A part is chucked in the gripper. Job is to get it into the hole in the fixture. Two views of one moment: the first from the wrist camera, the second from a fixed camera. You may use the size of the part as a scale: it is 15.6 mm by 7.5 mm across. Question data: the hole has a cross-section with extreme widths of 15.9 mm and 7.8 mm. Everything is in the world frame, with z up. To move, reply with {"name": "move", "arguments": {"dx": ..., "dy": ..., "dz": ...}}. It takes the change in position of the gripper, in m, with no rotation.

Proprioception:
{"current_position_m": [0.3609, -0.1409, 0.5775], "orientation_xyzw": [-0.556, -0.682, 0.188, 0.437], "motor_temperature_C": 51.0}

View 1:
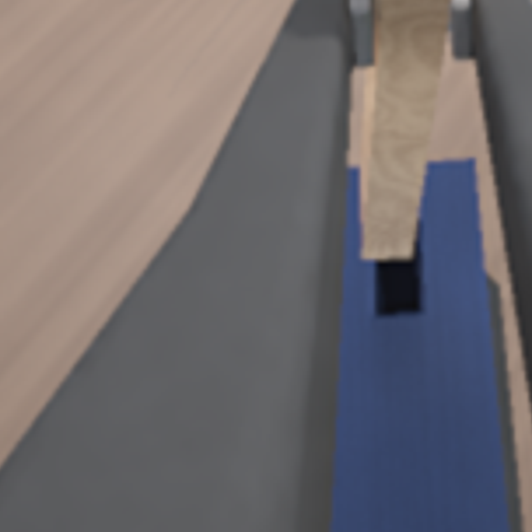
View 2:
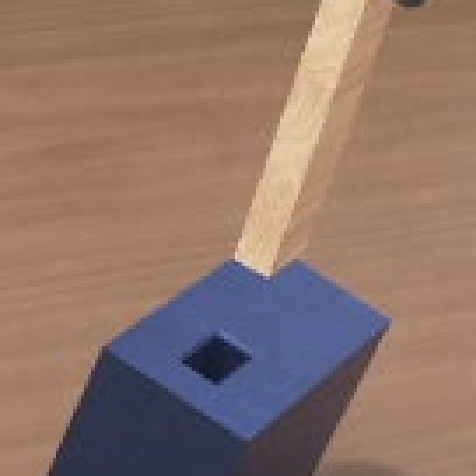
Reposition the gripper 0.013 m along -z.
{"name": "move", "arguments": {"dx": 0.0000, "dy": 0.0000, "dz": -0.0130}}
